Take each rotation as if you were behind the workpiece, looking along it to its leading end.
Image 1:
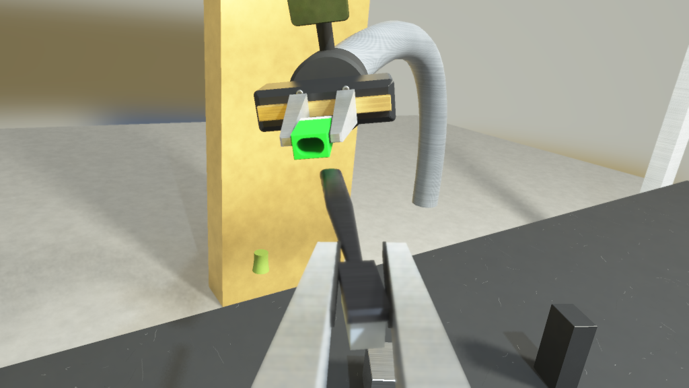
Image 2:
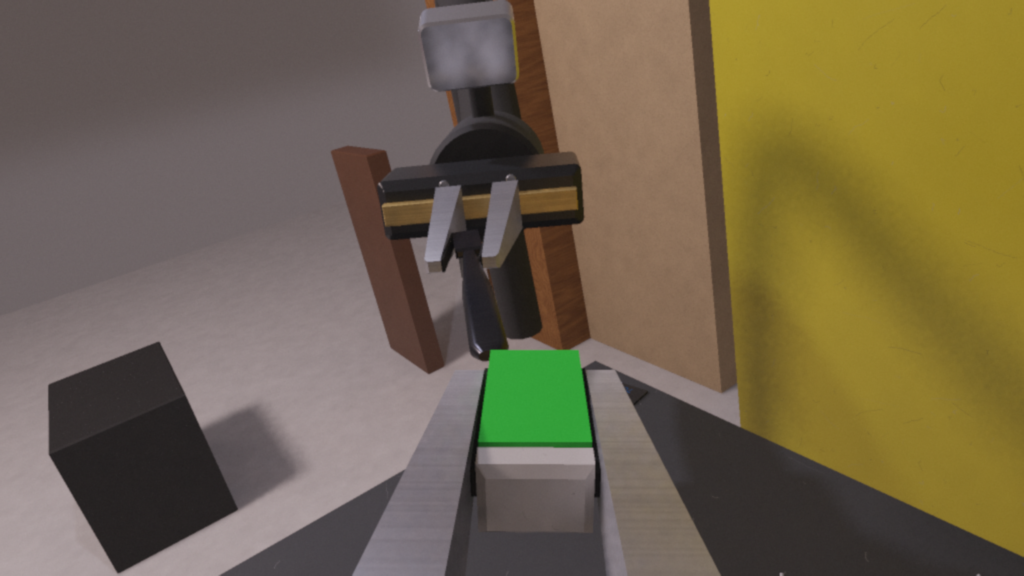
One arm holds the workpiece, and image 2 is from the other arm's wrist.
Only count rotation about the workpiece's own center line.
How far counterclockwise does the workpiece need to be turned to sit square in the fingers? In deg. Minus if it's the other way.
+1
